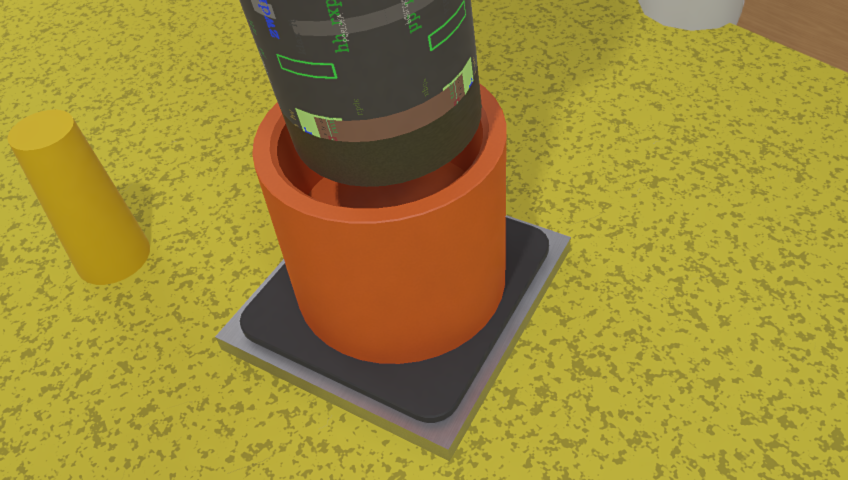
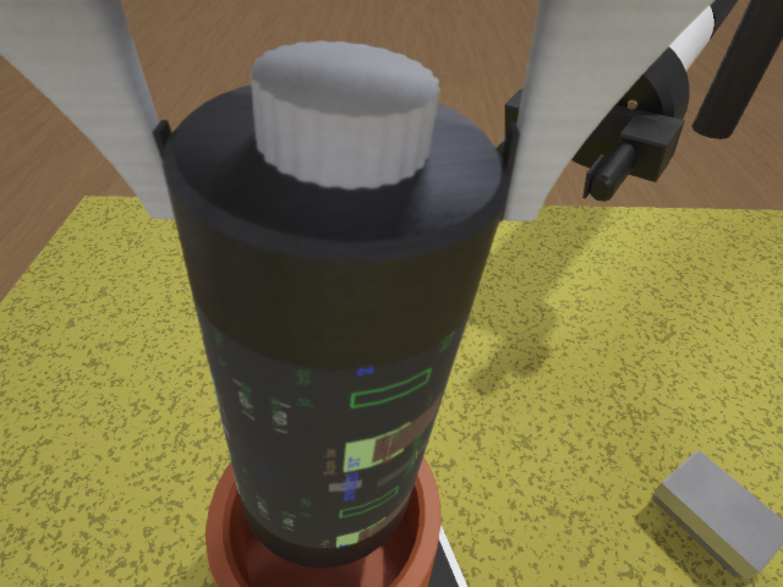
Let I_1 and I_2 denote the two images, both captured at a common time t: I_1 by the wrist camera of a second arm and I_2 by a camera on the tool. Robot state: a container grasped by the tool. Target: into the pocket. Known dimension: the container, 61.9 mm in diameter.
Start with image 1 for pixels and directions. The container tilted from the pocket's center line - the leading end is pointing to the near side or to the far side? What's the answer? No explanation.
far side
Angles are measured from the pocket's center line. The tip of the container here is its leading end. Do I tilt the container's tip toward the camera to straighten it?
Yes.
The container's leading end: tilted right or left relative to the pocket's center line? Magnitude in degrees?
right, 4.2°
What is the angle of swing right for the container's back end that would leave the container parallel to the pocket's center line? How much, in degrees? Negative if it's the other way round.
4.2
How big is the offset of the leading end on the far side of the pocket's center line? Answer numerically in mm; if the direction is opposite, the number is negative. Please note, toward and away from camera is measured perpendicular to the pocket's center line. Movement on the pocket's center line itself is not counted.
-6.1
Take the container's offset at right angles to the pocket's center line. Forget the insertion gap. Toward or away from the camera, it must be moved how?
Away from the camera
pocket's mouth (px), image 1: (378, 131)
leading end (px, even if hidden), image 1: (387, 121)
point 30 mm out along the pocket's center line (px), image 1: (367, 55)
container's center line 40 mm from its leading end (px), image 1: (362, 15)
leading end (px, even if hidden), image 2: (327, 478)
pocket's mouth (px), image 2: (325, 506)
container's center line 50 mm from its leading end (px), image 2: (330, 403)
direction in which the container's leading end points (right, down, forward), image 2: [-0.11, 0.71, 0.69]
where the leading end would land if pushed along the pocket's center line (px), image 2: (328, 488)
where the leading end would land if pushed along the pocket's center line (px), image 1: (390, 141)
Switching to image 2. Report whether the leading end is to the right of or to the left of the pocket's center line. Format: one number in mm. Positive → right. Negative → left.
2.2
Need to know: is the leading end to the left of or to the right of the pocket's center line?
right
